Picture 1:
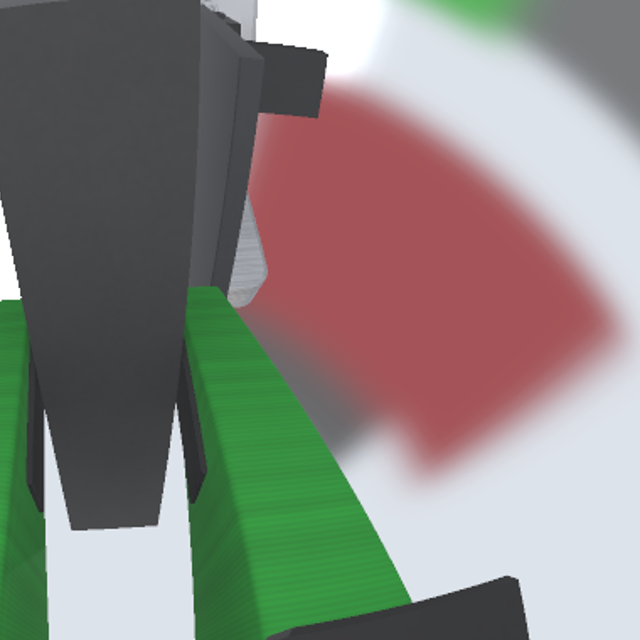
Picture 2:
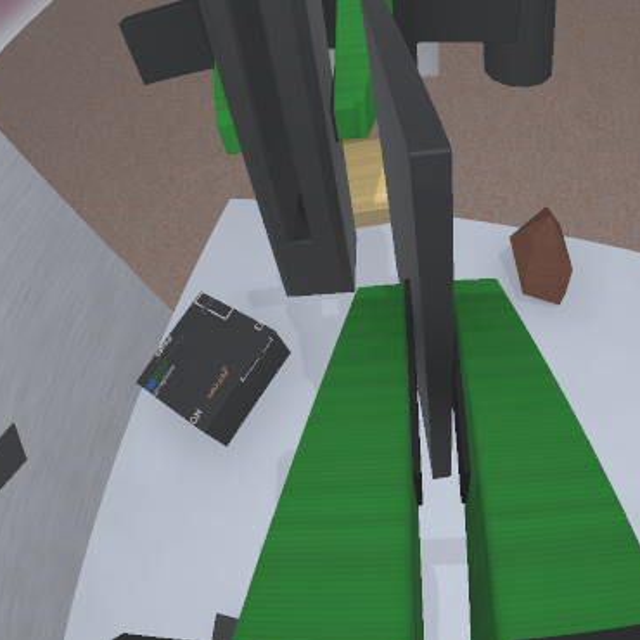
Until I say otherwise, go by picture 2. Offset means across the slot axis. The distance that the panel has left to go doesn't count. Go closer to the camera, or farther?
Closer.

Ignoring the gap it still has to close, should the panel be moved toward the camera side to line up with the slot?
Yes

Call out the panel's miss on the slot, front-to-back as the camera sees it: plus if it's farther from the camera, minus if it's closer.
+3.9 mm

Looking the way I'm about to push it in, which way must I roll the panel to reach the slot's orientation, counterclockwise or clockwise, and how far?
Clockwise, 2°.

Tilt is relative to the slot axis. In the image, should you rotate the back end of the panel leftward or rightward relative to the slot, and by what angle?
Leftward, 5°

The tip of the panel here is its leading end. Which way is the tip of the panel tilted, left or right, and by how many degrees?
Left, 5 degrees

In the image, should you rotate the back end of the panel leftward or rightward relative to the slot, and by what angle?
Leftward, 5°

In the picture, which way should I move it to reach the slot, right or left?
left

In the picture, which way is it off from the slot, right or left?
right
